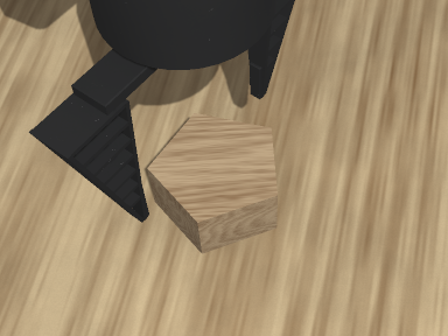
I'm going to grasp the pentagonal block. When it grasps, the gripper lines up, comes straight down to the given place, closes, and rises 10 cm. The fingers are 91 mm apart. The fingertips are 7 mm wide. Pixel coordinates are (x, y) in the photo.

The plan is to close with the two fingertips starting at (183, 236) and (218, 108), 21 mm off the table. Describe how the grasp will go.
It's held firmly, and lifts cleanly.
